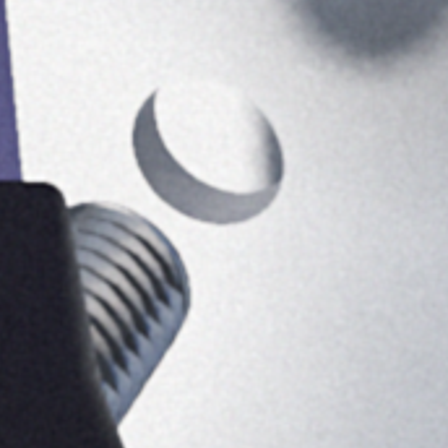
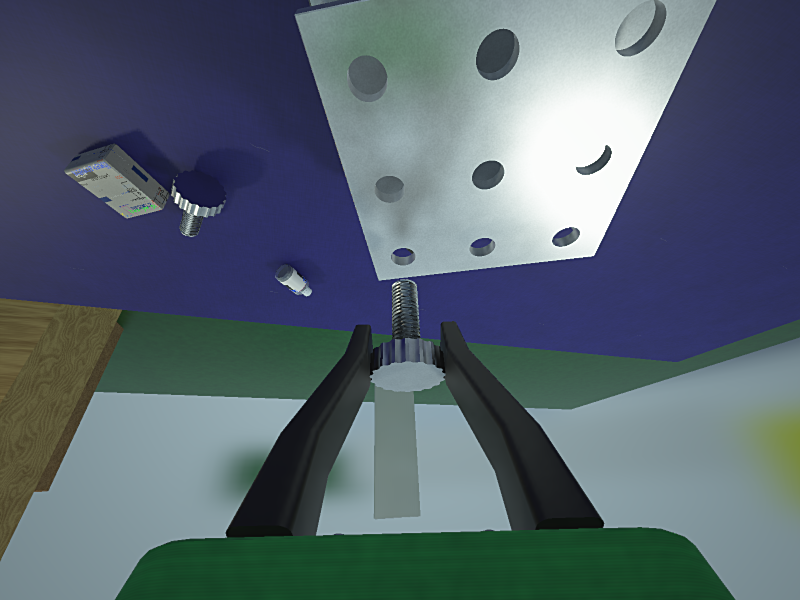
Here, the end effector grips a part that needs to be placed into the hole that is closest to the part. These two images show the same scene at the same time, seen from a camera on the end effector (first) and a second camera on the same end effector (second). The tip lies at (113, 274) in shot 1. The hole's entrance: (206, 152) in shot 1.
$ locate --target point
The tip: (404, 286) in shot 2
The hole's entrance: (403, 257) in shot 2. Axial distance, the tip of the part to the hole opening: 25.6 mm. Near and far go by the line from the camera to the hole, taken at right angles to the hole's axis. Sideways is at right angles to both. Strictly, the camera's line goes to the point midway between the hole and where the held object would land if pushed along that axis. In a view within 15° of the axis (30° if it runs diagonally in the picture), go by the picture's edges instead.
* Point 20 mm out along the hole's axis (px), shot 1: (136, 246)
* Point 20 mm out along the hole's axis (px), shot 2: (404, 279)
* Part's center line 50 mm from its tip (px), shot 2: (407, 361)
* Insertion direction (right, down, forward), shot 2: [-0.02, -0.80, 0.60]
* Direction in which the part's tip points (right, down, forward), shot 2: [-0.02, -0.80, 0.60]
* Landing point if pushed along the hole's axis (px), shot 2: (403, 257)
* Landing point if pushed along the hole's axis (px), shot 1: (205, 152)
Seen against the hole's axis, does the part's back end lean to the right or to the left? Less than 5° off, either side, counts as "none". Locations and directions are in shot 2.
none
